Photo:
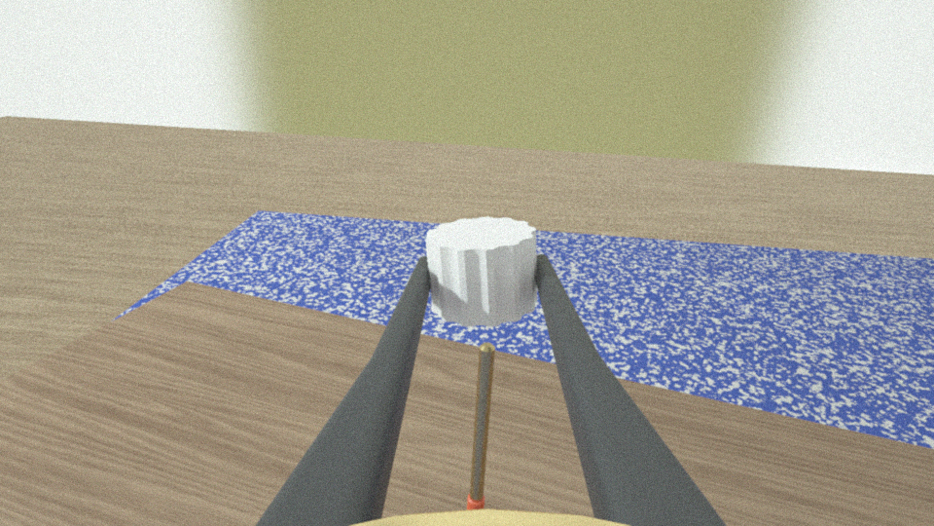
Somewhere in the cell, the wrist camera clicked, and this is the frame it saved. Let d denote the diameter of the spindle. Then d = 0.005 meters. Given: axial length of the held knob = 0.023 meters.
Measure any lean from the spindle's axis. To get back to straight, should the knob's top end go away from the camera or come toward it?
Toward
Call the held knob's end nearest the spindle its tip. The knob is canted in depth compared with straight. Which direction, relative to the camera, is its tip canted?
Toward the camera
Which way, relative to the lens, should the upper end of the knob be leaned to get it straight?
Toward the lens
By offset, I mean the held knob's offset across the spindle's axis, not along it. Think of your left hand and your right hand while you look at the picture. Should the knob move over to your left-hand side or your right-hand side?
It should move over to the right-hand side.
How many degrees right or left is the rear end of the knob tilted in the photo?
7° left.
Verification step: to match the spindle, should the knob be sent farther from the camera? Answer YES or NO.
NO
